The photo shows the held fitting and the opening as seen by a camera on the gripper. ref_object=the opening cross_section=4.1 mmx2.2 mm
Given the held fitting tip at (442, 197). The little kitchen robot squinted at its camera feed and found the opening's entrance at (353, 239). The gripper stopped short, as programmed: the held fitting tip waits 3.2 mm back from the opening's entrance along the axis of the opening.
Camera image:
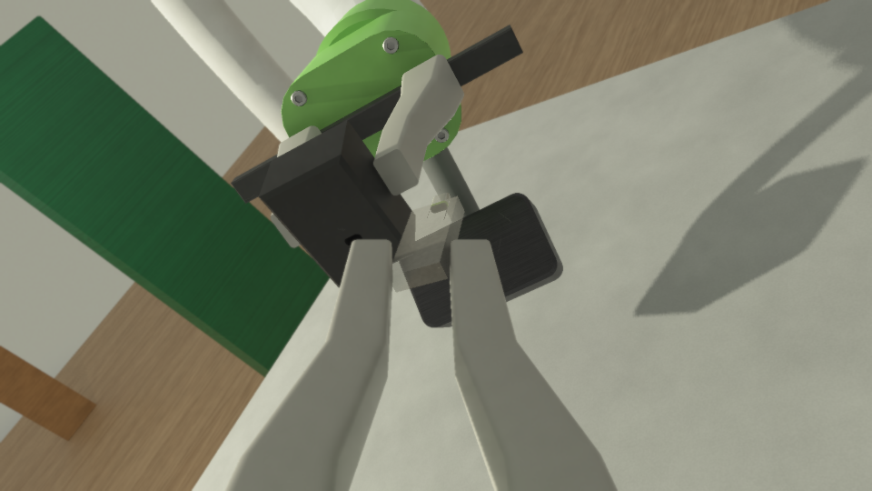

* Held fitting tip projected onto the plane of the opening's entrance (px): (441, 189)
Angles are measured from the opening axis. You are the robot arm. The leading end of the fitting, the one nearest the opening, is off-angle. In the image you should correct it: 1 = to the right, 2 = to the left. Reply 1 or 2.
2
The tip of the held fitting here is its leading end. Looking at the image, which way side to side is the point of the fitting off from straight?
Right
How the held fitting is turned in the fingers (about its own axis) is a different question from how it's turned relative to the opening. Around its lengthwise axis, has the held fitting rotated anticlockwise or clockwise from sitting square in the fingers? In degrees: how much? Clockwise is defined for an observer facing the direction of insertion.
25° anticlockwise
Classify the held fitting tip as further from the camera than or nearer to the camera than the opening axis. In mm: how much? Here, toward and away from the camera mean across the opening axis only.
14.6 mm nearer
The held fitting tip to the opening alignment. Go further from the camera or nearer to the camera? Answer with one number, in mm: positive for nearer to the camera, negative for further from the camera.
-14.6
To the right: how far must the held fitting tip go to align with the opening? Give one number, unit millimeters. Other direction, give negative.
-18.3
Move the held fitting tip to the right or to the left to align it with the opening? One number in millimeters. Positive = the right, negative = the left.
-18.3
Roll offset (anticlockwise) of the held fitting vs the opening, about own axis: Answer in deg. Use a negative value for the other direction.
-5
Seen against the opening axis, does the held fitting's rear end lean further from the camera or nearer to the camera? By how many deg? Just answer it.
4° nearer
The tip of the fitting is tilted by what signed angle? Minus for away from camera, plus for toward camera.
-4°
